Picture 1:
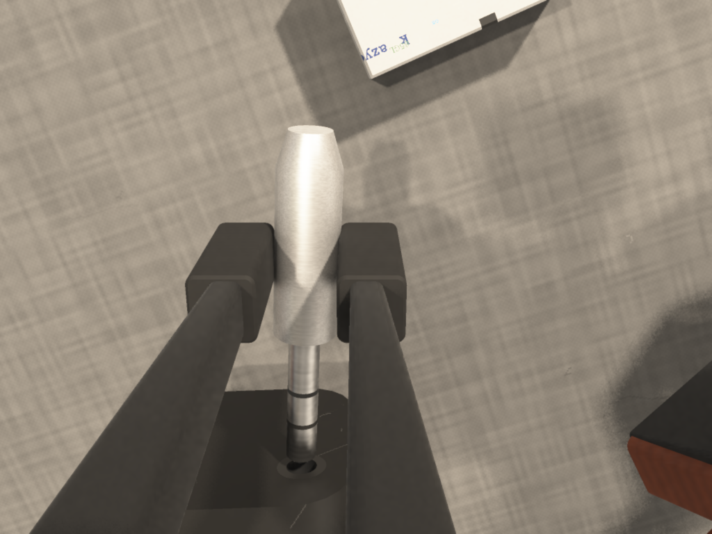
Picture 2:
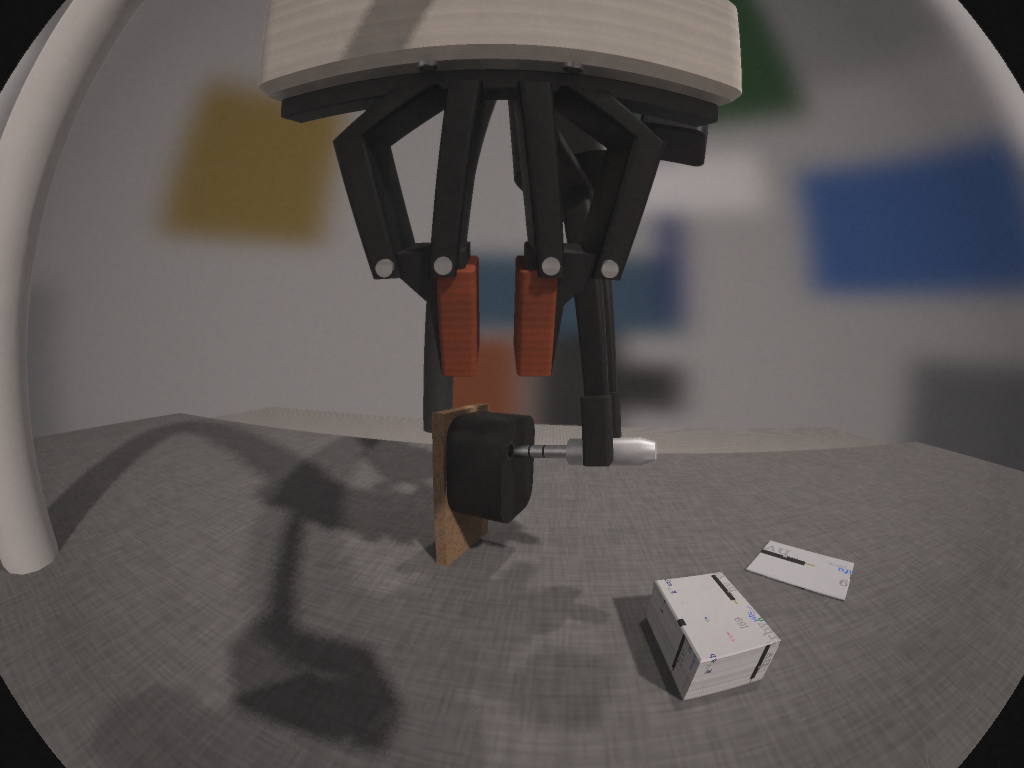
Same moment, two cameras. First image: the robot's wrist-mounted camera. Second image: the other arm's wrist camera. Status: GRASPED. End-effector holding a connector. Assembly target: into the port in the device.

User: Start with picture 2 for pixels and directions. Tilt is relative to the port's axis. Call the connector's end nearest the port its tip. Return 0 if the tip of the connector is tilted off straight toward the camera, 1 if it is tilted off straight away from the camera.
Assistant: 1
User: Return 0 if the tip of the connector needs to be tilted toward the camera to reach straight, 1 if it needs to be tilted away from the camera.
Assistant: 0
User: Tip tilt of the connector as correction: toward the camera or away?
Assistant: As correction, the tip should be tilted 7° toward the camera.
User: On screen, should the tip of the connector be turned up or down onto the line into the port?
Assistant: up
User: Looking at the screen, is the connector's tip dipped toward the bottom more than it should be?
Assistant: Yes
